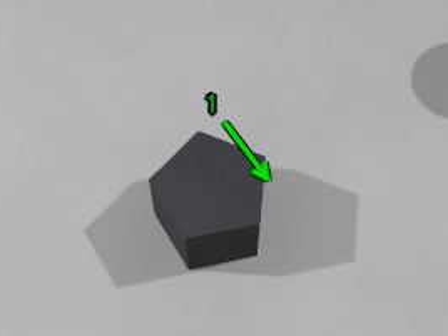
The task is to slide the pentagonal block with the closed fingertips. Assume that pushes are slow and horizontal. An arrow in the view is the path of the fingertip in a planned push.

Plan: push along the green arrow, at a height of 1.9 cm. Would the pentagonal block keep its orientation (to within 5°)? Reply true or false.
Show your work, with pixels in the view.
The push goes from (225, 123) to (267, 178).
In the view, it goes mostly down.
The center of mass is at (212, 203).
The push's line passes right of the center of mass.
Pushing down, right of the center of mass, turns it clockwise.
Answer: false
